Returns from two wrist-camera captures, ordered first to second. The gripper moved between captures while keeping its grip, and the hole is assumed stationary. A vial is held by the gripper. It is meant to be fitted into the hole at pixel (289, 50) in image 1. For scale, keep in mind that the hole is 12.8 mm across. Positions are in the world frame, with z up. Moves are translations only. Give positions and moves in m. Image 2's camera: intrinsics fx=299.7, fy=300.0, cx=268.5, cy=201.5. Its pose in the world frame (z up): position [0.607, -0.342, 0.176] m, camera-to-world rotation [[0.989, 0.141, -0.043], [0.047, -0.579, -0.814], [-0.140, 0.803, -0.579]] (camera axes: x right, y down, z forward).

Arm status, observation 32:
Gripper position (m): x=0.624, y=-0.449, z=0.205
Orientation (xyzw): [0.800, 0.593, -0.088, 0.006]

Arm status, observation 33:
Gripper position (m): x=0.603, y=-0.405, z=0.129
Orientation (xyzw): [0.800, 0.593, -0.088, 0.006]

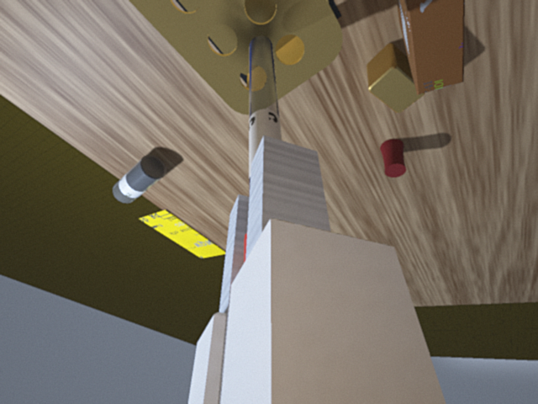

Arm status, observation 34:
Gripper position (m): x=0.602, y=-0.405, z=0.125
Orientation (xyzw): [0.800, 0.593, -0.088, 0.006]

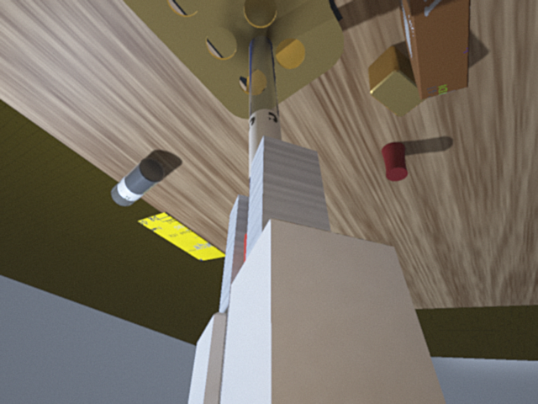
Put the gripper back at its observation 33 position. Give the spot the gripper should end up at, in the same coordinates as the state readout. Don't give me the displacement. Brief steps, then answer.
Now at x=0.602, y=-0.405, z=0.125
Move by x=0.001, y=0.000, z=0.004
x: 0.602 + 0.001 = 0.603
y: -0.405 + 0.000 = -0.405
z: 0.125 + 0.004 = 0.129
Answer: x=0.603, y=-0.405, z=0.129
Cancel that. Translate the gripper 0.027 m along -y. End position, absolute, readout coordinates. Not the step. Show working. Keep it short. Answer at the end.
Now at x=0.602, y=-0.405, z=0.125
Move by x=0.000, y=-0.027, z=0.000
x: 0.602 + 0.000 = 0.602
y: -0.405 - 0.027 = -0.432
z: 0.125 + 0.000 = 0.125
Answer: x=0.602, y=-0.432, z=0.125
